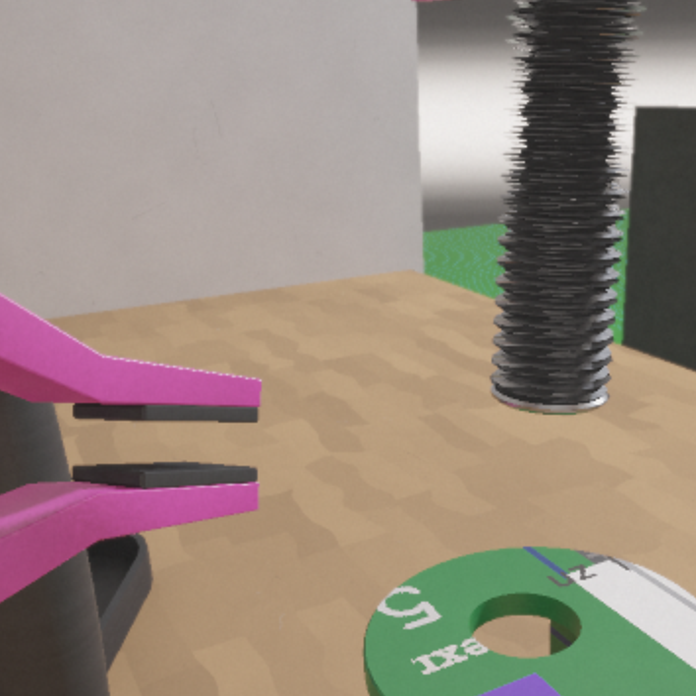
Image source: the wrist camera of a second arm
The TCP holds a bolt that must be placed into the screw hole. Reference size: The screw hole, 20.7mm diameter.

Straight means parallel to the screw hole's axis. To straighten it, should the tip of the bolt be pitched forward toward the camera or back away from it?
The tip should be pitched back away from the camera.

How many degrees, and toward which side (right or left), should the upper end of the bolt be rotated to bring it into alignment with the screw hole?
3° to the left

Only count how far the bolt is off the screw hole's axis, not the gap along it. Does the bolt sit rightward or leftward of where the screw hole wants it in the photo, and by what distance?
Rightward, 3.4 mm

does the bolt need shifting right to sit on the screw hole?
no

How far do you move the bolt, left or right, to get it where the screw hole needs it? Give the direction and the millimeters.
3.4 mm left
